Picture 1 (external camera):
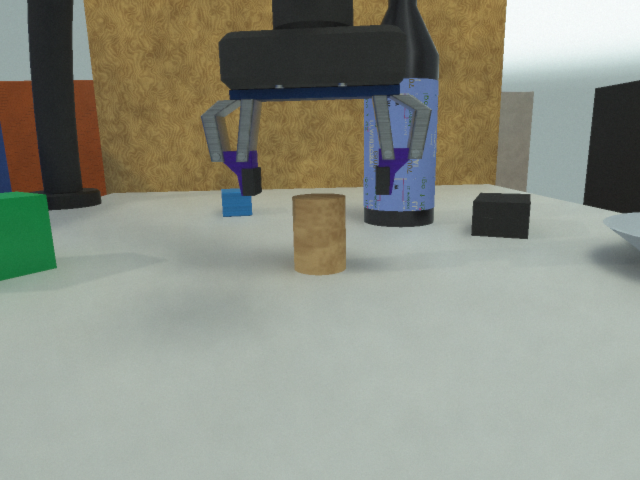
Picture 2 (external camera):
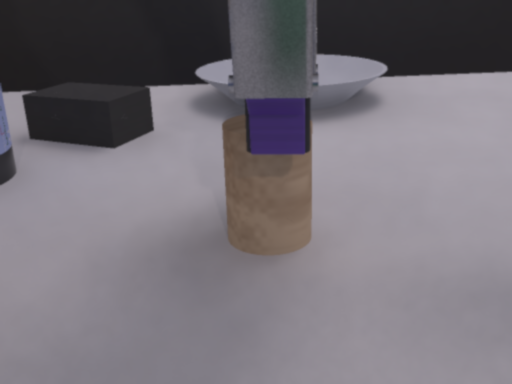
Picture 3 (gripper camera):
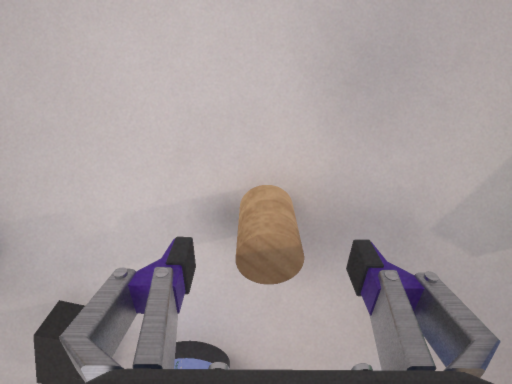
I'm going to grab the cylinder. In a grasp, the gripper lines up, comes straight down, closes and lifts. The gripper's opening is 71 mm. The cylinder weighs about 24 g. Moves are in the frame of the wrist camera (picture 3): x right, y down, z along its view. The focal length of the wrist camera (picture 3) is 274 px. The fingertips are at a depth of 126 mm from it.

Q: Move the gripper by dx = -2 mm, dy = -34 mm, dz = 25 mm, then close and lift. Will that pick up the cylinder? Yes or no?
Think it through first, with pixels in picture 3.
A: Open fingertips: (200, 180) and (329, 182)
Their height above the table: 10 mm
Way in: clear.
The fingers overlap it by 36 mm from their tips.
They meet a corner or a slope.
That's too steep for friction to hold.
Answer: No

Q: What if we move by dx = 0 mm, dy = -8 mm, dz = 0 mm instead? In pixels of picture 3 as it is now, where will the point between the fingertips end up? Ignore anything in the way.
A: (272, 235)

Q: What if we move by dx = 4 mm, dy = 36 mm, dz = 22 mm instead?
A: (277, 310)

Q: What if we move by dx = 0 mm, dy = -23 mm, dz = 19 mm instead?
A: (270, 201)

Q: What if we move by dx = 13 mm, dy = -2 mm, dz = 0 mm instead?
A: (299, 249)
